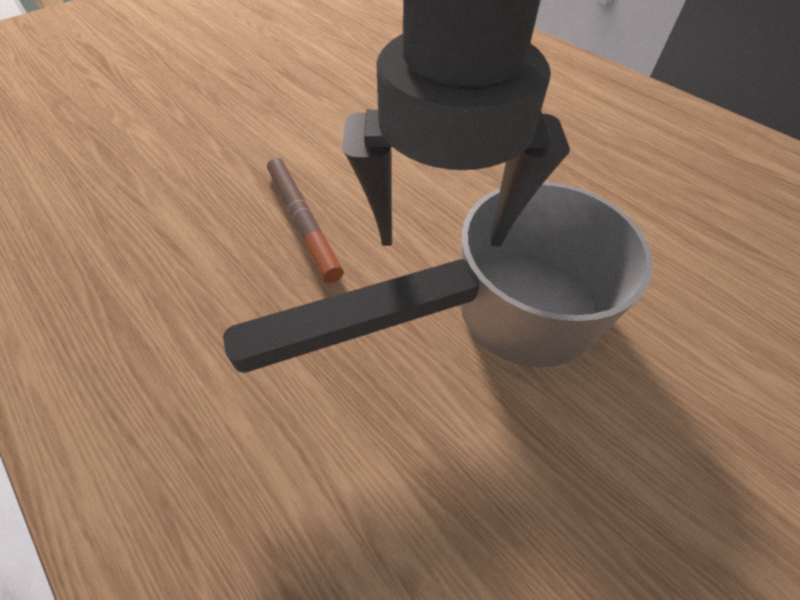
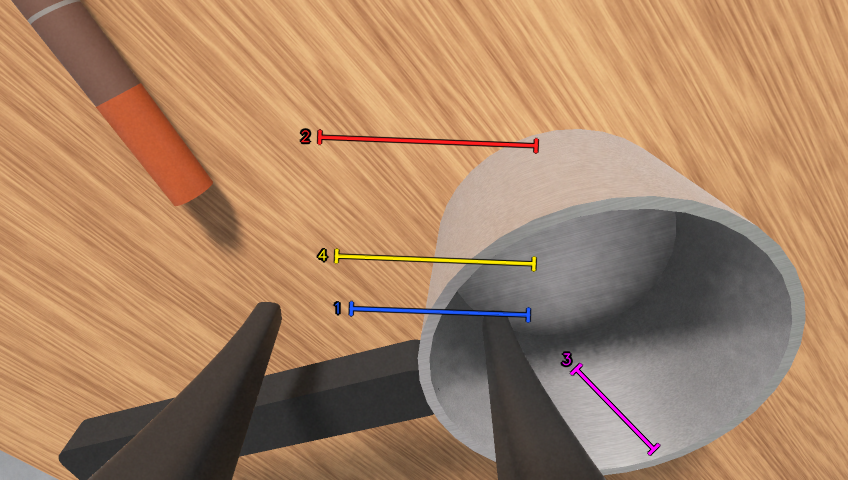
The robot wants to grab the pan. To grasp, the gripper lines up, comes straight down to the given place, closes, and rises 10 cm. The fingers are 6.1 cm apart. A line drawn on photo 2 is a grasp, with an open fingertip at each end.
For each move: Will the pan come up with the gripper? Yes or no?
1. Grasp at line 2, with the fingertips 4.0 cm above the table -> No
